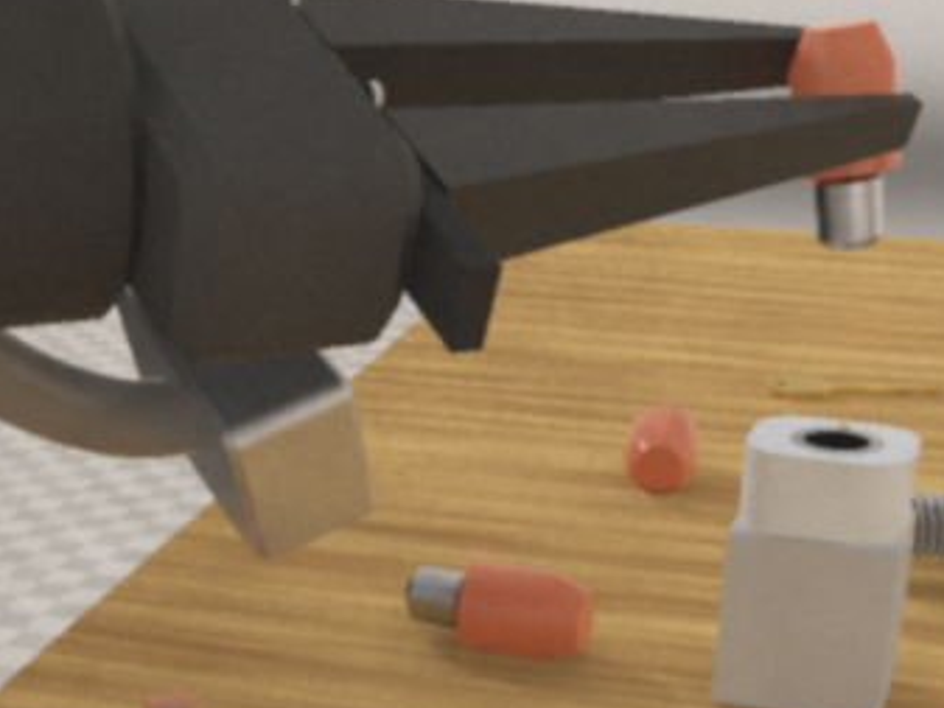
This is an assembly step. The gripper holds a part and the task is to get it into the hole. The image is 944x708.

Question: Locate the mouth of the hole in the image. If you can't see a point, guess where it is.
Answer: [836, 440]

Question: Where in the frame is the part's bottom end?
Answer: [850, 245]

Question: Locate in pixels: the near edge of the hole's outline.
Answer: [835, 450]

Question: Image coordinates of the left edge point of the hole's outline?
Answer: [802, 438]

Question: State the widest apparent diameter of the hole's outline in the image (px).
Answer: 68 px

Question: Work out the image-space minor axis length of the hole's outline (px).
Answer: 19 px

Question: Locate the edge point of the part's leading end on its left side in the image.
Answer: [826, 247]

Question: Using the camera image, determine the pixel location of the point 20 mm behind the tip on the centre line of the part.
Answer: [845, 135]

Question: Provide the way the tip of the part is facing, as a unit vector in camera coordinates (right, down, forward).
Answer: [0.15, 0.92, 0.35]

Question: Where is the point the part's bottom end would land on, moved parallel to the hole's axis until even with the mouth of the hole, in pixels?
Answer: [828, 439]

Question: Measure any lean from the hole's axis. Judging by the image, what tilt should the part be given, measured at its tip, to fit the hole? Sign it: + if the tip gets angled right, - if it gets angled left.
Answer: -9°

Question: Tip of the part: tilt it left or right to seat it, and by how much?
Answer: Left by 9°
